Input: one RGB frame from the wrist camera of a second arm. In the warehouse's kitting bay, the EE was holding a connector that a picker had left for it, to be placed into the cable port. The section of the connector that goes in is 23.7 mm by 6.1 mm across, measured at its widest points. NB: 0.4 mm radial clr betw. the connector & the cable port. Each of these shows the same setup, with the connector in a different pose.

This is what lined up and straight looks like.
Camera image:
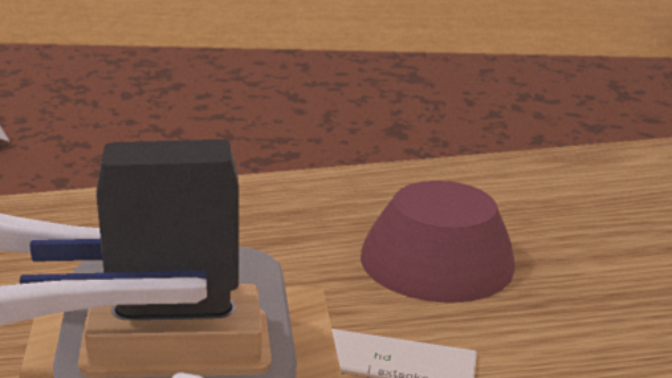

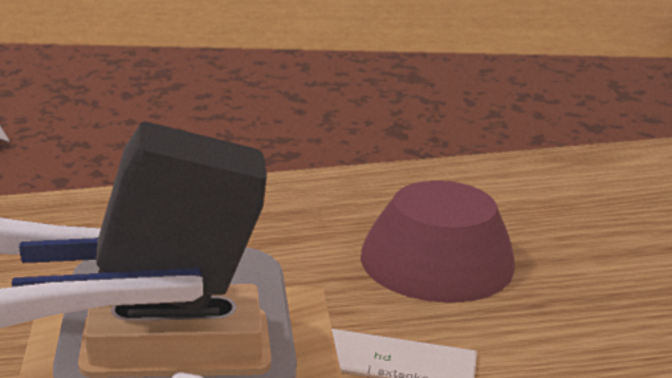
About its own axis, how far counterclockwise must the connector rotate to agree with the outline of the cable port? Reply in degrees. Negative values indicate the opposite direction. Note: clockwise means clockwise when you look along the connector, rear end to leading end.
-3

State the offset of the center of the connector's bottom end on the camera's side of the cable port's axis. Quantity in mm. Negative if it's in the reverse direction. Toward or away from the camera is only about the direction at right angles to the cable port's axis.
0.3

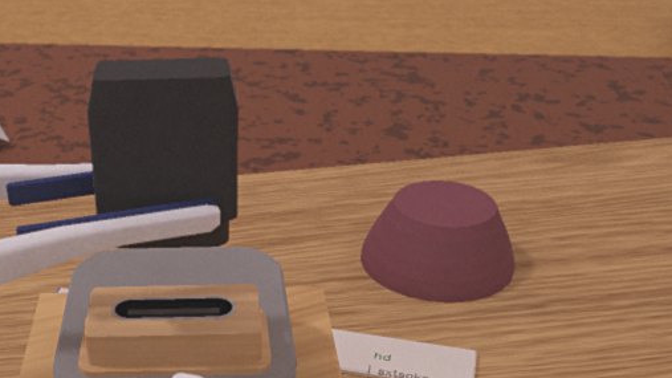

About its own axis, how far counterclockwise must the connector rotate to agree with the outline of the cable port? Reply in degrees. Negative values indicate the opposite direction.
0

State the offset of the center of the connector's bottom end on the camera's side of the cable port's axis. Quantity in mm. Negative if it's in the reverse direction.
0.1

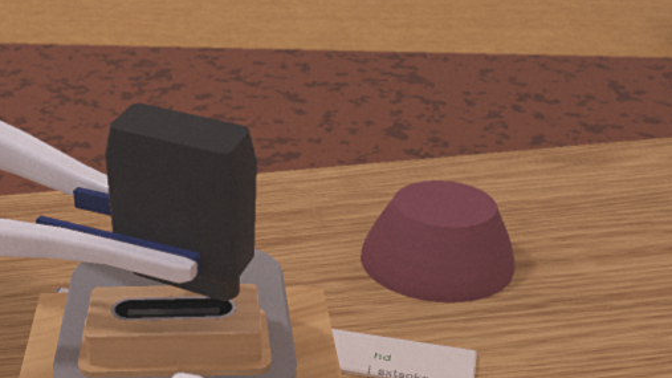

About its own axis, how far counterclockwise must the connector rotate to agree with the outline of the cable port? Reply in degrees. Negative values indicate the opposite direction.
27

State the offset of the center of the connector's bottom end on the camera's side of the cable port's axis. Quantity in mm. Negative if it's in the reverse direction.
0.9
